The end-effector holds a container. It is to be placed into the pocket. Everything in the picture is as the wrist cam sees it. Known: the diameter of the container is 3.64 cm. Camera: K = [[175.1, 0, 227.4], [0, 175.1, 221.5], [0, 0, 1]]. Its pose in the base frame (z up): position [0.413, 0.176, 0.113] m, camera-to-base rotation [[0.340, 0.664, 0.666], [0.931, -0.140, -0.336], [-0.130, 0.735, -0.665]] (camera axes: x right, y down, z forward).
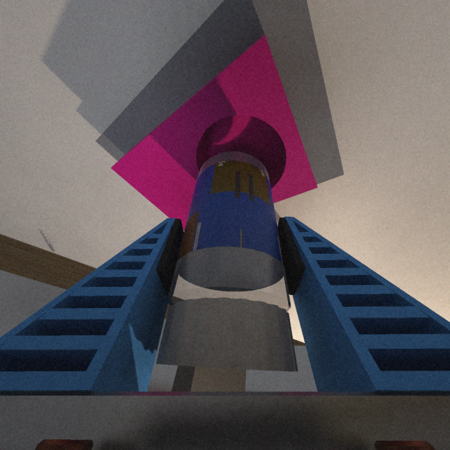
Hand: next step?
Swing the container's back end 5° left and 2° to the near side, pivoting on its leading end. Shift the container 8.8 mm to the near side. Then push it straight in.
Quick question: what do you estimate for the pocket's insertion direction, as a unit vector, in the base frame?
[0.00, 0.00, -1.00]
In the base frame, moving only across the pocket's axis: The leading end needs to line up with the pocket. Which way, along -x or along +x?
-x
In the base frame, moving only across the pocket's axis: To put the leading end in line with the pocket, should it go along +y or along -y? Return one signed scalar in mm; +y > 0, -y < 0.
+5.5
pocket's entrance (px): x=239, y=164
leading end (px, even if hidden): x=233, y=182
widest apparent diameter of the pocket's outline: 90 px
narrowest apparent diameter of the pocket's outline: 83 px
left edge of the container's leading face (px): x=202, y=178
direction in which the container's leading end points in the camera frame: [0.04, -0.77, 0.63]
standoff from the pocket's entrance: 2.8 mm
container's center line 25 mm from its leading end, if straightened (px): x=226, y=216
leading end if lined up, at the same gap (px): x=239, y=167
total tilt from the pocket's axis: 6°
